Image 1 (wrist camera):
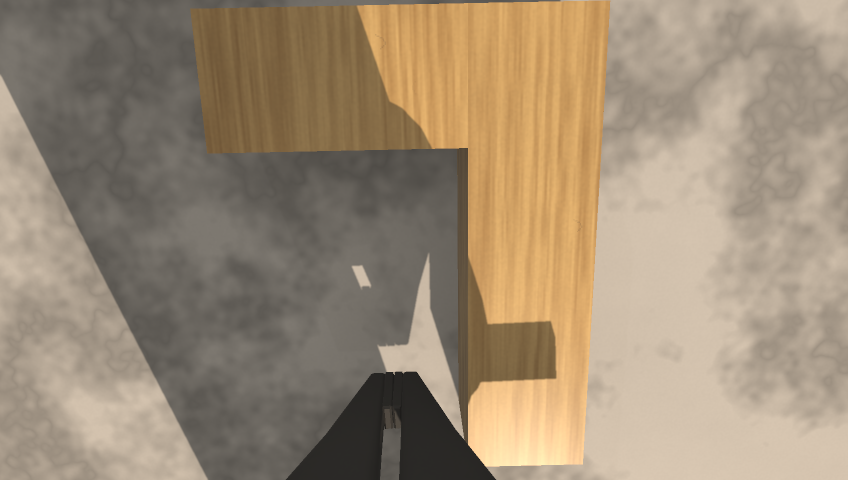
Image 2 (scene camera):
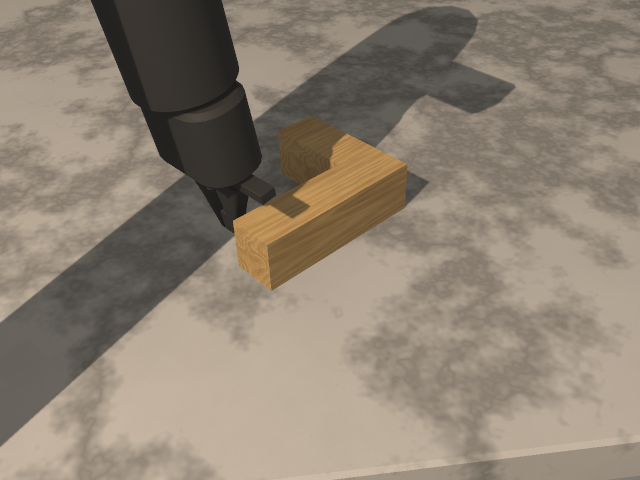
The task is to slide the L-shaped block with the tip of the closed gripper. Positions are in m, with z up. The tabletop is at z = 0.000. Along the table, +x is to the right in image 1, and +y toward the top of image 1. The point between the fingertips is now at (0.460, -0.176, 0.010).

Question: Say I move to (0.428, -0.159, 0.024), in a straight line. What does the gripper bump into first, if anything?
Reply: Nothing

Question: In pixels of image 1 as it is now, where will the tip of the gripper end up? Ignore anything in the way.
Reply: (254, 342)

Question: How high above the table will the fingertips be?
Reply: 0.024 m
